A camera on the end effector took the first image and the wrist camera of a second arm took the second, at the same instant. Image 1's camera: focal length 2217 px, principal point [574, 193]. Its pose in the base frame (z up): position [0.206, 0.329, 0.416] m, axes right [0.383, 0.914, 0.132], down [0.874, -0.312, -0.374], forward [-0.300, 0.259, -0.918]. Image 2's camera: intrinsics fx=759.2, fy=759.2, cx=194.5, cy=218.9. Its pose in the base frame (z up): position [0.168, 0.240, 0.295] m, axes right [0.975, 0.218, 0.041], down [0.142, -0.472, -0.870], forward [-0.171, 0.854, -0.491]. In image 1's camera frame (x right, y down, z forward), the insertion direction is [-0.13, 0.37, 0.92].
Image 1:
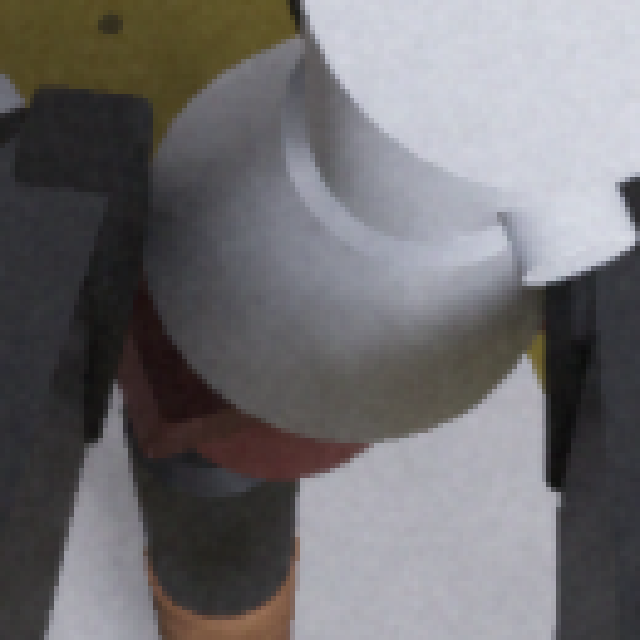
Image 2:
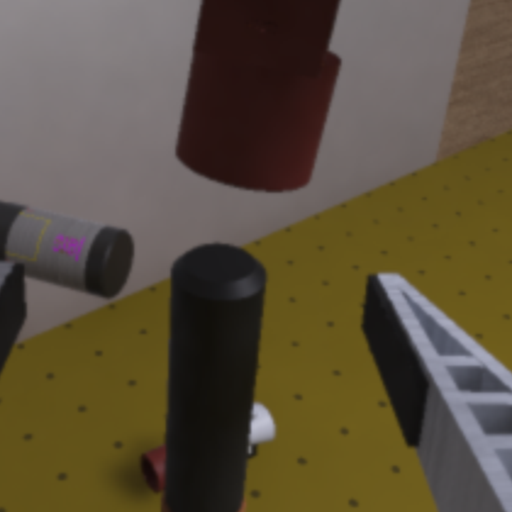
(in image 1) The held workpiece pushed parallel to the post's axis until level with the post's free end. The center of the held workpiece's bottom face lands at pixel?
[277, 401]
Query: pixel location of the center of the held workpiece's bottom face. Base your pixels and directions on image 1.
[279, 345]
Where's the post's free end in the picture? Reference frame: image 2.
[219, 261]
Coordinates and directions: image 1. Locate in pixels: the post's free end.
[213, 401]
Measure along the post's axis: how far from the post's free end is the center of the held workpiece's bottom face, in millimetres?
16 mm
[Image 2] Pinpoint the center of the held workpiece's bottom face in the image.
[242, 164]
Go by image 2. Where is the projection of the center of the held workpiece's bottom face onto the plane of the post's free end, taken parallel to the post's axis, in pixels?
[236, 247]
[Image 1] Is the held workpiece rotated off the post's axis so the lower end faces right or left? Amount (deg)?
Left, 9°
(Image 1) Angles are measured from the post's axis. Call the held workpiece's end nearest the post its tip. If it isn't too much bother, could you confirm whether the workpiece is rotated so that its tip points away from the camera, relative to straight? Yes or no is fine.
Yes
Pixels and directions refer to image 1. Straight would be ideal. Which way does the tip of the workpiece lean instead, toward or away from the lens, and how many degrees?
Away from the lens, 4°
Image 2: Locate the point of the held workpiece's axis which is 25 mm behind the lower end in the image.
[277, 7]
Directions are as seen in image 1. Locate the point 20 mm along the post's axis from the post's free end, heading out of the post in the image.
[209, 328]
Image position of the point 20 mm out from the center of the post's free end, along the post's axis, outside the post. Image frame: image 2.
[227, 151]
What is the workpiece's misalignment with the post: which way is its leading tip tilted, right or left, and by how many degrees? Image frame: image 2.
Left, 8 degrees
